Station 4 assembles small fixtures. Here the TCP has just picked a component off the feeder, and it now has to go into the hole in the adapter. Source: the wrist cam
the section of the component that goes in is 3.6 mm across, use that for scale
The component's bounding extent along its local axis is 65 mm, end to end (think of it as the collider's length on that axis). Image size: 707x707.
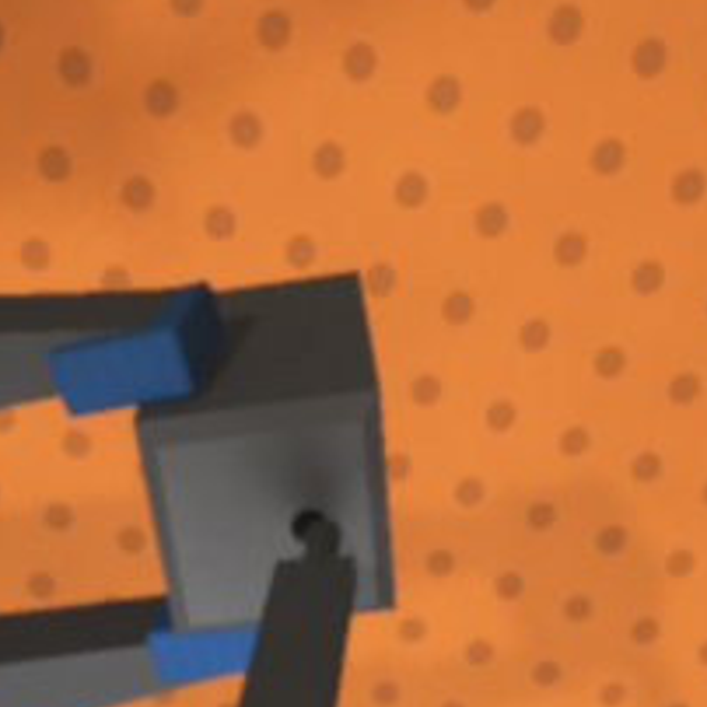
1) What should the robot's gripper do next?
Swing the component's back end 7 degrees to the right, pivoting on its tip. Move the component 1.6 mm to the left and 0.7 mm toward the viewer. Then guide it straight in.
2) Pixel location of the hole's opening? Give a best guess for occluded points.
(309, 527)
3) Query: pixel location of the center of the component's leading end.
(324, 533)
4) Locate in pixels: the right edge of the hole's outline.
(328, 525)
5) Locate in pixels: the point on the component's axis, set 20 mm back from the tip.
(305, 626)
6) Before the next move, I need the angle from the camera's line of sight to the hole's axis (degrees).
26
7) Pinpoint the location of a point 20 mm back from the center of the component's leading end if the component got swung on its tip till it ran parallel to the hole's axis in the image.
(331, 627)
